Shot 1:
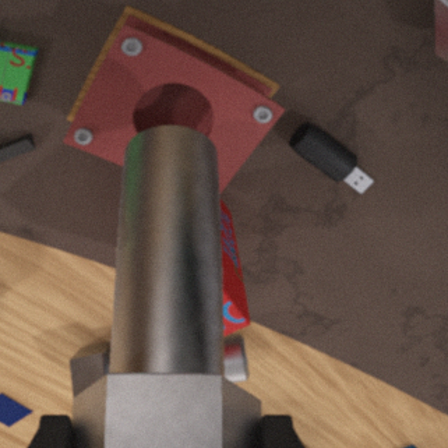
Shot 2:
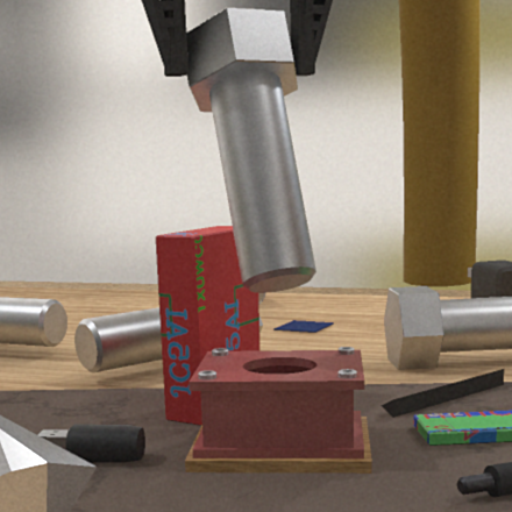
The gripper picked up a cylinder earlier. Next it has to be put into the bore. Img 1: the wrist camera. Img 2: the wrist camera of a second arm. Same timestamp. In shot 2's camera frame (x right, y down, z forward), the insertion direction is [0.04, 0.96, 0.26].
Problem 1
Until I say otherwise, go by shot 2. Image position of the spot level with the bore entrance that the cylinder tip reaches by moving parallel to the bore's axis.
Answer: (282, 365)
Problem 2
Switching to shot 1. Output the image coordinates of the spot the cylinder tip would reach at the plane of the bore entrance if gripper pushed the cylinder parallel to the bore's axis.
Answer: (170, 119)
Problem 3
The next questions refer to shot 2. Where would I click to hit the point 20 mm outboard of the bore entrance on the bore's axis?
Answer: (278, 309)
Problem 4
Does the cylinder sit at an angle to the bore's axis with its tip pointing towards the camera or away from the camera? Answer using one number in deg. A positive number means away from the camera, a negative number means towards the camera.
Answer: -22
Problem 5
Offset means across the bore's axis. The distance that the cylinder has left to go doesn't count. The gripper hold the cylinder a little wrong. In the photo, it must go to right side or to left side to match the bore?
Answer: Left side
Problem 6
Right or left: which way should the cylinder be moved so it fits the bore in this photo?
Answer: left
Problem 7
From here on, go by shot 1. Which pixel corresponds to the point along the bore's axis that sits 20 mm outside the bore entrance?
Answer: (174, 140)
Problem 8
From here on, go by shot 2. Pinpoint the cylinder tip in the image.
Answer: (280, 283)
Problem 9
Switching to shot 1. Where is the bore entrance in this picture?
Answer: (173, 119)
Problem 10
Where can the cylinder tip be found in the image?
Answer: (171, 152)
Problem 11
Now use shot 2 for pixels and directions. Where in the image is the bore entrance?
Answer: (279, 365)
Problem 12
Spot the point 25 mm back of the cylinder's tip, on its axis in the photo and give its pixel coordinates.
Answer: (268, 215)
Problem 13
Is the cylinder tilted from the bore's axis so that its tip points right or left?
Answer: Right
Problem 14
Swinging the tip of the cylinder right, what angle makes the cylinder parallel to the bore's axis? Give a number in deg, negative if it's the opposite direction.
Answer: -9
